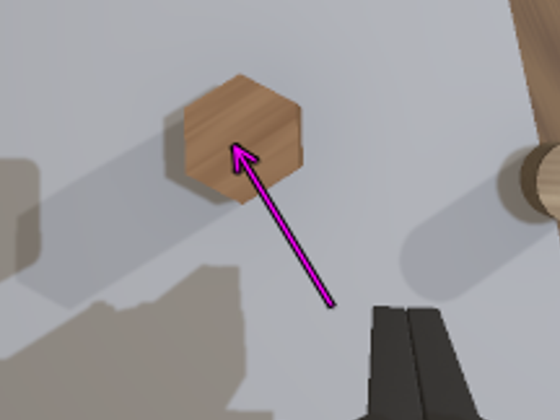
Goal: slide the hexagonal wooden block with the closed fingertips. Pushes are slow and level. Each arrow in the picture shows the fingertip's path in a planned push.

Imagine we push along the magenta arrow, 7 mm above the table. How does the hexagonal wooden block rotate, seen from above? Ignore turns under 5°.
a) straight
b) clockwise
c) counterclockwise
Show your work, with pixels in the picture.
The push goes from (331, 304) to (235, 147).
In the picture, it goes mostly up.
The center of mass is at (247, 138).
The push's line passes left of the center of mass.
Pushing up, left of the center of mass, turns it clockwise.
Answer: b
